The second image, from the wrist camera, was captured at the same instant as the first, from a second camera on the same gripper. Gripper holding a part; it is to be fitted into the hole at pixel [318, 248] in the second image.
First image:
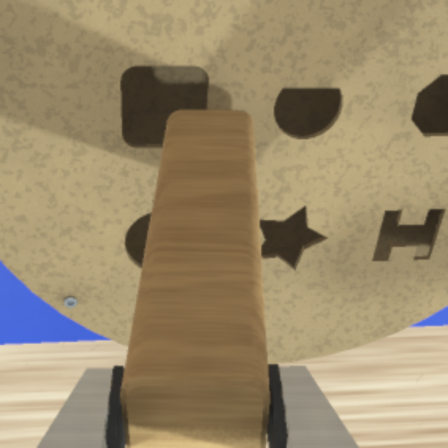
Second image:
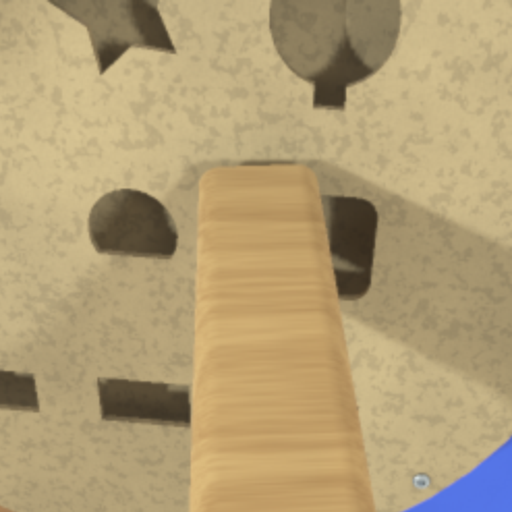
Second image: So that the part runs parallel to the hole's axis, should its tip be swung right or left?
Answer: Right

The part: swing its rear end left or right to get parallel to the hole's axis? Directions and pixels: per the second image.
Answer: Left
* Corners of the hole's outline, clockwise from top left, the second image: (265, 190), (380, 199), (368, 302), (262, 293)
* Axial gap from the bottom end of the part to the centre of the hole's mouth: 8.4 mm
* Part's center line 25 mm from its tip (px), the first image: (208, 186)
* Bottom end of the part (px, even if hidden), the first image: (210, 149)
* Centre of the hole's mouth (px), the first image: (164, 108)

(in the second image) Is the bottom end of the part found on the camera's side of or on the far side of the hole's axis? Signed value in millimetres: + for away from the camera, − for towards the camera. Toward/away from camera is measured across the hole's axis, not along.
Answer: -8.1

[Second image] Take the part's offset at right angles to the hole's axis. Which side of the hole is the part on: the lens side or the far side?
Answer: the lens side
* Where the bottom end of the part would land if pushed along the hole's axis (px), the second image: (263, 204)
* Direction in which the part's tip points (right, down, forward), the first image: [0.04, -0.63, 0.78]
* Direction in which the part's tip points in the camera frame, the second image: [-0.06, -0.69, 0.72]
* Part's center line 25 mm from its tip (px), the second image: (263, 274)

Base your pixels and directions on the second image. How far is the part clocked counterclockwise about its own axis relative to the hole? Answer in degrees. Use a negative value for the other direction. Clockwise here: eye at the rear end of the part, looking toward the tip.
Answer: 3

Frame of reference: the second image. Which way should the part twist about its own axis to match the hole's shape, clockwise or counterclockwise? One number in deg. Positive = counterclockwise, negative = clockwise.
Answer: -3
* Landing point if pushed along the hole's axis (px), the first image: (207, 137)
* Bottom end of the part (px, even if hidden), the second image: (259, 219)
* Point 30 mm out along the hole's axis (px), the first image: (172, 154)
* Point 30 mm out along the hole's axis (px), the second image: (309, 308)

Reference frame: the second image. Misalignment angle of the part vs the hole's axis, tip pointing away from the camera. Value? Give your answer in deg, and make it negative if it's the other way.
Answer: -1
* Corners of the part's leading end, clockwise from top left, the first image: (170, 111), (250, 112), (247, 184), (172, 183)

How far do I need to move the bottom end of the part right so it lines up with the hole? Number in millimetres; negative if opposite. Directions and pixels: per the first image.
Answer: -11.5

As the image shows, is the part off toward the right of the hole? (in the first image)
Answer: Yes

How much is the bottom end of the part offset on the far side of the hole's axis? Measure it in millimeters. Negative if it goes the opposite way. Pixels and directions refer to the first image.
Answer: 13.2

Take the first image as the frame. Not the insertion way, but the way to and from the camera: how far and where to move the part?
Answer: 13.2 mm closer to the camera
